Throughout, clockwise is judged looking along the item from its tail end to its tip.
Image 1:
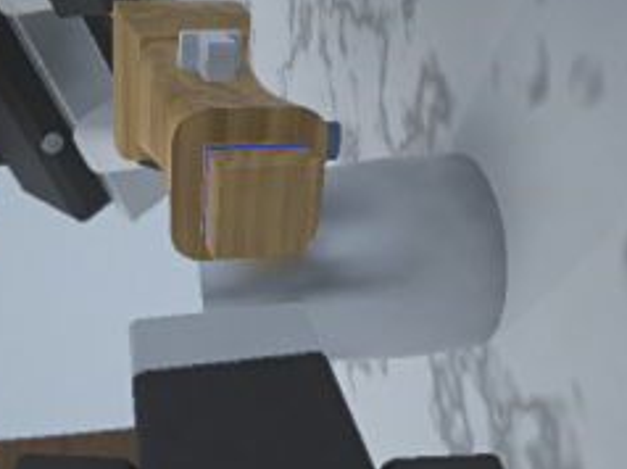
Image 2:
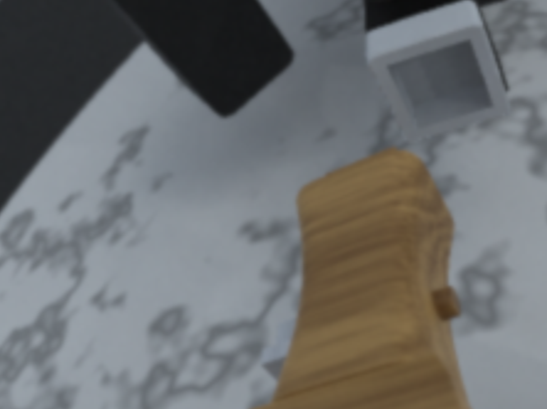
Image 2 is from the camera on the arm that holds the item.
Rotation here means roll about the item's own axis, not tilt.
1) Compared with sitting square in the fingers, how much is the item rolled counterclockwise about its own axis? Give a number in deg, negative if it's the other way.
26
